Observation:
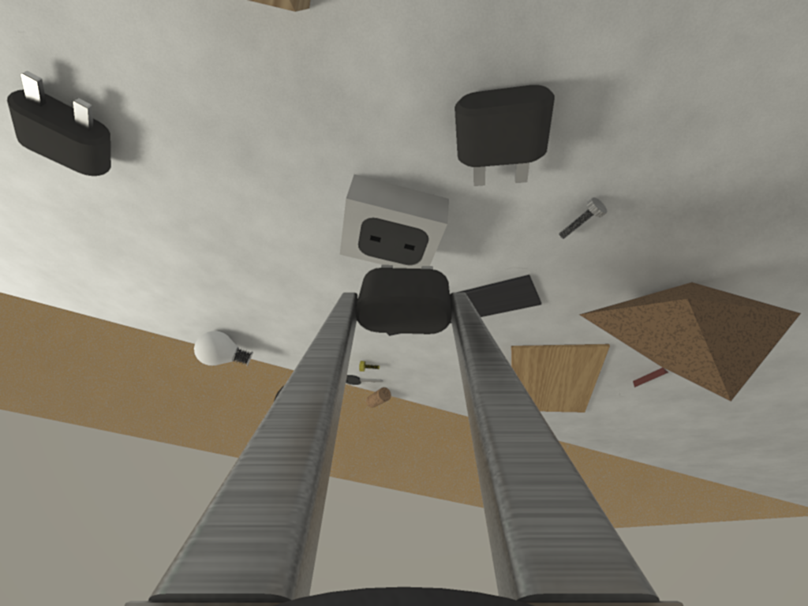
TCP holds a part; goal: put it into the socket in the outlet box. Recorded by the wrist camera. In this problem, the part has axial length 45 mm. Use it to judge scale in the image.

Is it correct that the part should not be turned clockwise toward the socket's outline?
No
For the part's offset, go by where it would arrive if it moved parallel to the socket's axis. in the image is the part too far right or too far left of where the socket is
too far right
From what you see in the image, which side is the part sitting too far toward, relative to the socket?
The right
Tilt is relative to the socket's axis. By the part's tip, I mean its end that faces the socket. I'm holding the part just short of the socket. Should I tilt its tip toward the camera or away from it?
Toward the camera.
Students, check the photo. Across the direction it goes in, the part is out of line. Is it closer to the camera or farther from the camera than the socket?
Closer
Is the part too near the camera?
Yes
